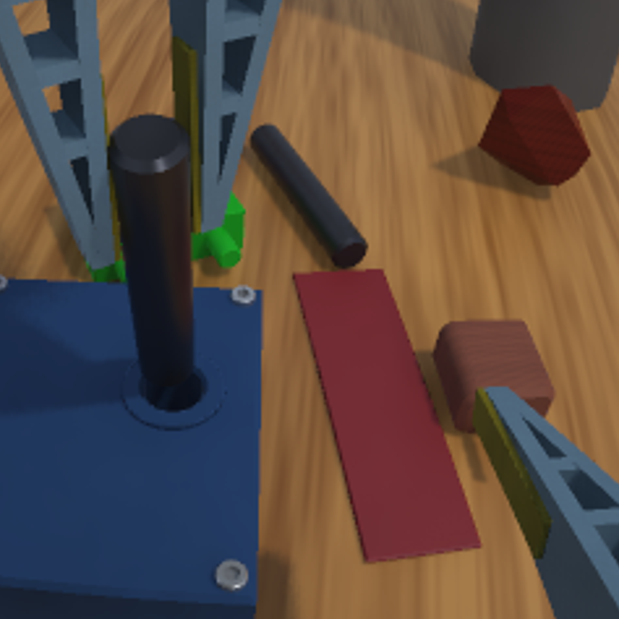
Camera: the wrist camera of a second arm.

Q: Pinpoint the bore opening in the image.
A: [173, 385]
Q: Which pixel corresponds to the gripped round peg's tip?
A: [167, 364]
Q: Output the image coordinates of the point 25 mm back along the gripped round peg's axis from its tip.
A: [162, 310]
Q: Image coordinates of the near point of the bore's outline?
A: [174, 408]
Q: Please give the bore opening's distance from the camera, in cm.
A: 20.0 cm
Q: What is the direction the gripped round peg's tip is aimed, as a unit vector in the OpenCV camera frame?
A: [-0.01, 0.51, 0.86]
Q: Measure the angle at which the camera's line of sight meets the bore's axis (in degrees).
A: 41
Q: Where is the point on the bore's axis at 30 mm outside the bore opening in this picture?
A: [171, 295]
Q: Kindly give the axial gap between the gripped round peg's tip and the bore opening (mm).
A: 3.9
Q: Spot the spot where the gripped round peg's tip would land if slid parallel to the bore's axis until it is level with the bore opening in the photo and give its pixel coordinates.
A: [167, 375]
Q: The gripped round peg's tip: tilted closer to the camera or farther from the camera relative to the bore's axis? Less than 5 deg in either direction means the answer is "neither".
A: Farther
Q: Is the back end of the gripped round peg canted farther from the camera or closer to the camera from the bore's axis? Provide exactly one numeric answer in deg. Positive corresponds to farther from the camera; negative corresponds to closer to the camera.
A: -15
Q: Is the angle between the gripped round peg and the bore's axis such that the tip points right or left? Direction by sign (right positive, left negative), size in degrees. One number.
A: +1
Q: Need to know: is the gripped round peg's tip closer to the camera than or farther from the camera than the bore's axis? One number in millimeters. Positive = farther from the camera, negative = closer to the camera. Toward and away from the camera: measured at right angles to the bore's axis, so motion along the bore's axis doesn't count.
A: +3.6
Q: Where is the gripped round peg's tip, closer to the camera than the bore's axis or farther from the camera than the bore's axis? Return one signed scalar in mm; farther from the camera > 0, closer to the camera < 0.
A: +3.6
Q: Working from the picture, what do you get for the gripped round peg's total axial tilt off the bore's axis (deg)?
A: 15
